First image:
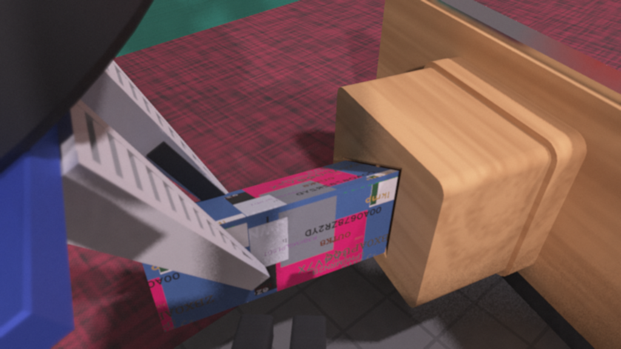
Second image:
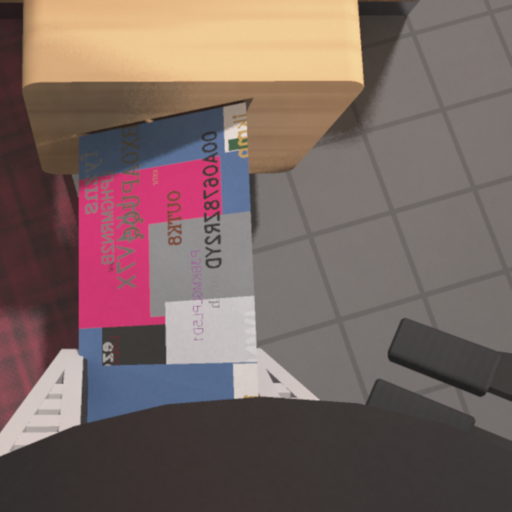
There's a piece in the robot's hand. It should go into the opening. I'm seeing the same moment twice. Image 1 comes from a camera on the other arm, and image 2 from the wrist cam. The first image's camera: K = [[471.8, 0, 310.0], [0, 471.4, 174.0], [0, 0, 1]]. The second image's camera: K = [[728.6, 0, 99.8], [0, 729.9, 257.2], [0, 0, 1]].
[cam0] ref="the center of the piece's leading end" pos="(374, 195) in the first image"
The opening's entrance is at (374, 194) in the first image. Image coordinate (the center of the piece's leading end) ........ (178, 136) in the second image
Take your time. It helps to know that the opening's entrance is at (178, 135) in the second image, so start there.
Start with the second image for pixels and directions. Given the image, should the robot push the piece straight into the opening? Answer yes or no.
Yes. It's lined up and straight, so guide it straight in.
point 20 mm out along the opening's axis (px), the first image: (320, 211)
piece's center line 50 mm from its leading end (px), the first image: (228, 240)
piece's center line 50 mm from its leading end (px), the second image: (185, 384)
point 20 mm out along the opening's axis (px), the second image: (180, 231)
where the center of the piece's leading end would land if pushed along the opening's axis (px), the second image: (178, 135)
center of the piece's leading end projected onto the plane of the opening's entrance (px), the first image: (374, 194)
